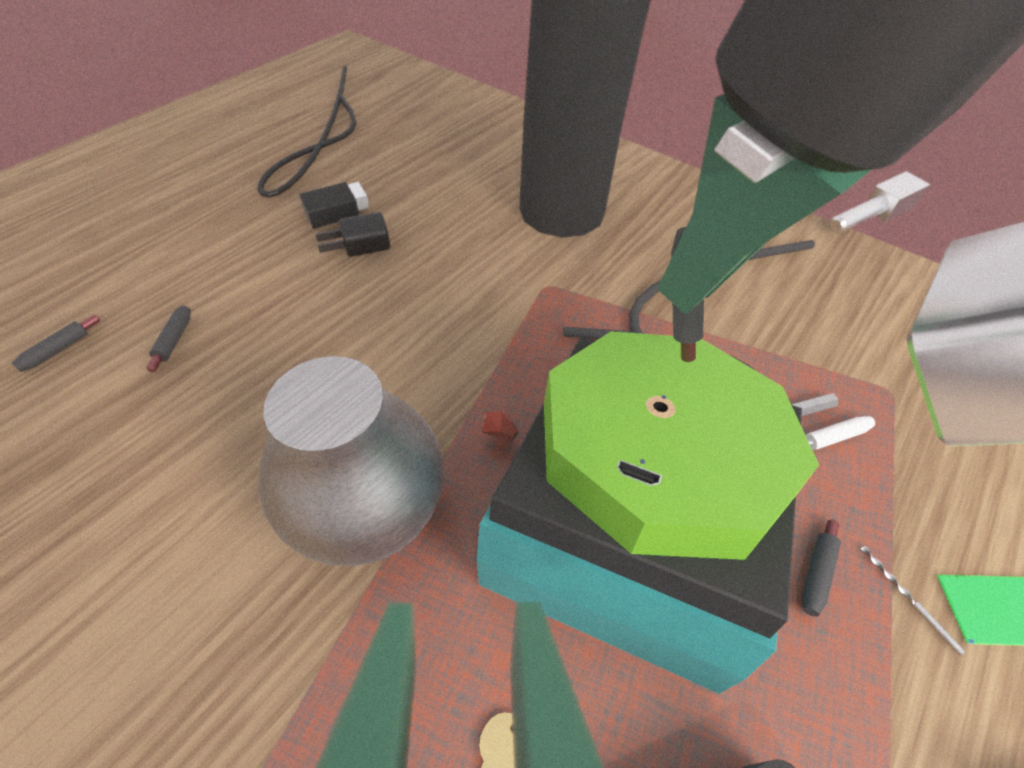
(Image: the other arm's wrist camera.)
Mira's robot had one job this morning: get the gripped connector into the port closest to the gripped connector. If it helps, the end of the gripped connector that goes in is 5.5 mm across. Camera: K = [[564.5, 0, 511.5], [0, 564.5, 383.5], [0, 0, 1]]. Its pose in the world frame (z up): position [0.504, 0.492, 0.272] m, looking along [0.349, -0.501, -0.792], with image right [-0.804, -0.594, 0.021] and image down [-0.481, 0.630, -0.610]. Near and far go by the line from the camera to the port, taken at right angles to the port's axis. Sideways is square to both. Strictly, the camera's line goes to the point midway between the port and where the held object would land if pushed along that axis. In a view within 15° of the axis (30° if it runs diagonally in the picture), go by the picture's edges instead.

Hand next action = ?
Swing the gripped connector's tail end 17 degrees to the right, pivoting on its tip. Move the gripped connector 0.3 cm to the left and 0.6 cm nearer to the camera. Then guide it straight in.

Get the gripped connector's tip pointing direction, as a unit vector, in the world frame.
[-0.32, 0.08, -0.94]

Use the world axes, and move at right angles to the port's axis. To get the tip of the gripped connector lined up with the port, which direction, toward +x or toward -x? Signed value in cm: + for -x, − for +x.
-0.2

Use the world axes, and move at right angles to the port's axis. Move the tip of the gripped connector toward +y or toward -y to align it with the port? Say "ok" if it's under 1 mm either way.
+y

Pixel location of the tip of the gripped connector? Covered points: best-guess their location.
(688, 359)

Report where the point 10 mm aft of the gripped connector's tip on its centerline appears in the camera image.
(688, 337)

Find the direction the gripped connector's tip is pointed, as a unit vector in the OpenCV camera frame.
[0.19, 0.78, 0.60]

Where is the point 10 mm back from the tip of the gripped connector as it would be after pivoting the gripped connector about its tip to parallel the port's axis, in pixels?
(696, 339)

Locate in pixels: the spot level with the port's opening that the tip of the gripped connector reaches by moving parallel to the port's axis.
(671, 400)
